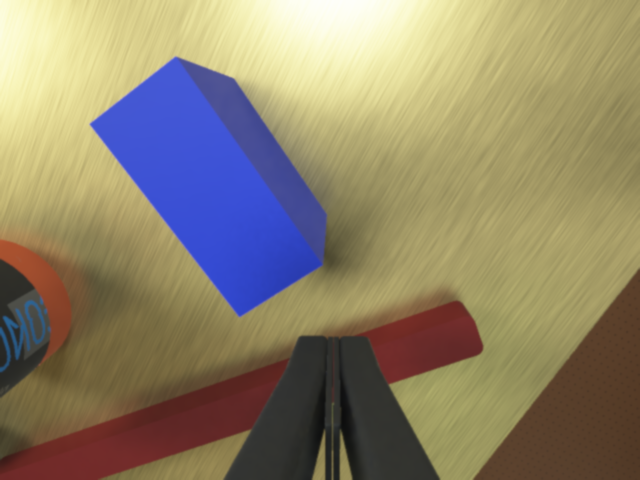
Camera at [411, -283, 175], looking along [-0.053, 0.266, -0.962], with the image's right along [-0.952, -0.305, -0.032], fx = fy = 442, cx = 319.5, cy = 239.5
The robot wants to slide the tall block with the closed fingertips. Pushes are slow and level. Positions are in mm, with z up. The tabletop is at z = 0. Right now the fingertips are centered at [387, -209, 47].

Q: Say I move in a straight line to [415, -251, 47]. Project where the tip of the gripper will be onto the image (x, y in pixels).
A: [288, 218]

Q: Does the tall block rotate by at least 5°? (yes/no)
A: yes

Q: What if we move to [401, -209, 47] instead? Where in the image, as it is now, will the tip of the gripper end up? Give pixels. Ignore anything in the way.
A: [293, 352]

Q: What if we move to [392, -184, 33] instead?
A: [300, 396]
